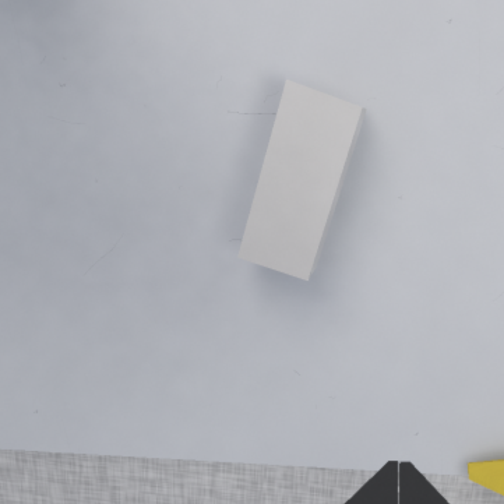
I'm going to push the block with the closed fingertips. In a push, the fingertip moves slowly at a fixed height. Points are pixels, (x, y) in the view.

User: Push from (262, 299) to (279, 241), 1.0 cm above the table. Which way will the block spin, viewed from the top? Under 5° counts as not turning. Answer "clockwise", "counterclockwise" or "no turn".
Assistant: no turn
